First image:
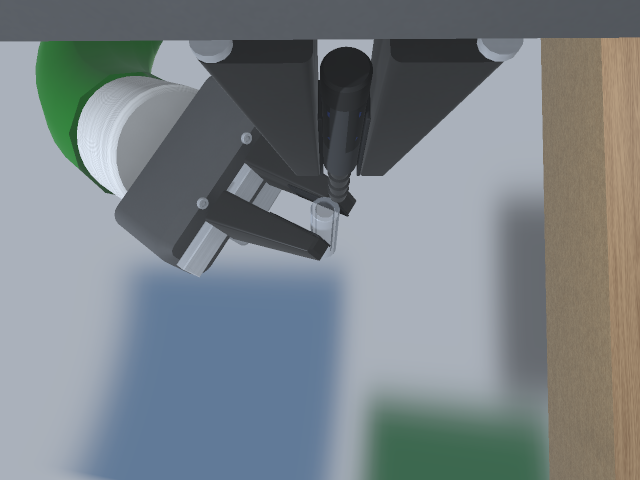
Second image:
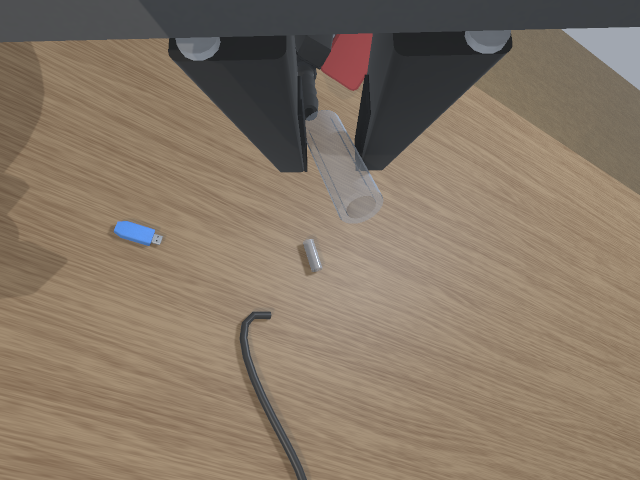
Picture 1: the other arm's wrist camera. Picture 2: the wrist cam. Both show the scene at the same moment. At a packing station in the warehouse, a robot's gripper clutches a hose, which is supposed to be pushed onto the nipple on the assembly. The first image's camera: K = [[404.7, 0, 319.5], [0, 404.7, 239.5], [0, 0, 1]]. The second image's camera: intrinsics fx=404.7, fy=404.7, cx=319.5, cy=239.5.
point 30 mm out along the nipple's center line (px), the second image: (317,175)
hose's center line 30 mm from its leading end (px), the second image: (360,206)
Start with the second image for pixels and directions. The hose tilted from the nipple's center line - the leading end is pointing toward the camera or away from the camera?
toward
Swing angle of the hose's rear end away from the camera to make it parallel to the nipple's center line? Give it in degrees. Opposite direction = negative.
-7
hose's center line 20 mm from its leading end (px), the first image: (324,235)
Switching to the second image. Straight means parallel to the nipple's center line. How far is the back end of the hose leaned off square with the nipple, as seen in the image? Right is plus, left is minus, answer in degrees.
11°
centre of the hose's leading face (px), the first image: (325,209)
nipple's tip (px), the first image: (337,195)
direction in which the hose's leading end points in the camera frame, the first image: [0.01, -0.45, -0.89]
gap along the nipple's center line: 14 mm
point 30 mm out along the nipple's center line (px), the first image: (335,221)
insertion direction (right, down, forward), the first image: [-0.02, -0.24, -0.97]
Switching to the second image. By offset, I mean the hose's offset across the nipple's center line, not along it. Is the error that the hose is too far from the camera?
No
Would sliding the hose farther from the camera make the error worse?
No
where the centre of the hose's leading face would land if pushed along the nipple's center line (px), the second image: (316,101)
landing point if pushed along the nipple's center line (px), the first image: (324,195)
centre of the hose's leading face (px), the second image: (321,126)
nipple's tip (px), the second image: (309,112)
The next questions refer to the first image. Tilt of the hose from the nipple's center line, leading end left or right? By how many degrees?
right, 1°
